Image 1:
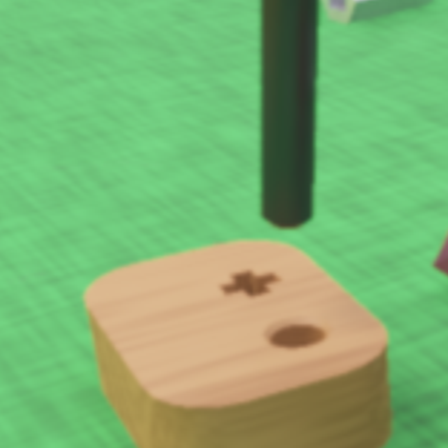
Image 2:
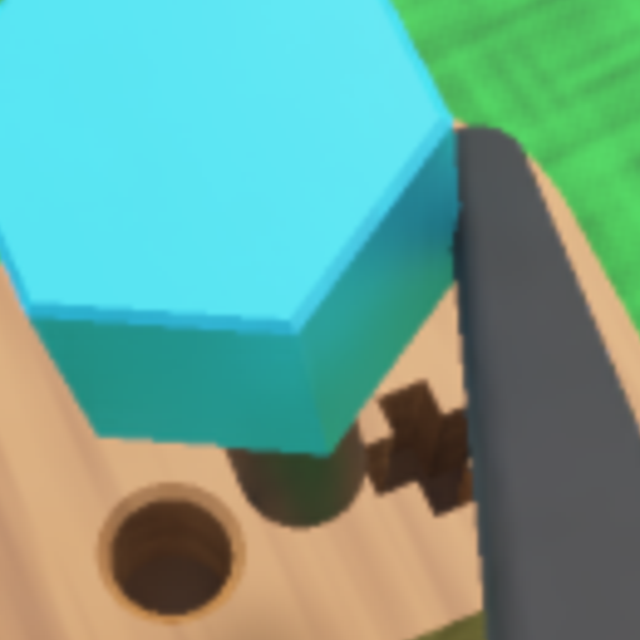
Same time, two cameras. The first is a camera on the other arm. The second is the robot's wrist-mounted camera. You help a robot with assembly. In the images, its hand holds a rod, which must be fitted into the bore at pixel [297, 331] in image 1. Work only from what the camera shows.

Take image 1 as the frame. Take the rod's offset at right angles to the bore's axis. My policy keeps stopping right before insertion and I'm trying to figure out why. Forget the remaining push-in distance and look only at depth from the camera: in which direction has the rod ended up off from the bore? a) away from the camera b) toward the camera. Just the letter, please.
a

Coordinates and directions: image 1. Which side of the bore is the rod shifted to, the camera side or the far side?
The far side, 9 mm.

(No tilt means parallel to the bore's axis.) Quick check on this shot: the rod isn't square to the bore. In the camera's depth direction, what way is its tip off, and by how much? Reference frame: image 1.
Away from the camera, 7.2°

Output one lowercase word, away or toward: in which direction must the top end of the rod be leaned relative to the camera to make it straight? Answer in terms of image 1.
away

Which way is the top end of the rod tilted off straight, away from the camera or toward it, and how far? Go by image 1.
Toward the camera, 7.2 degrees

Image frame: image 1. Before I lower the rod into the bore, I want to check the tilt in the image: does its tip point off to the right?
No

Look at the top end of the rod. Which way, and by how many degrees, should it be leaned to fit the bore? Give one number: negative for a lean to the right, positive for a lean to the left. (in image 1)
+5.4°

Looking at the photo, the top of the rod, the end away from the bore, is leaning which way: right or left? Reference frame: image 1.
right
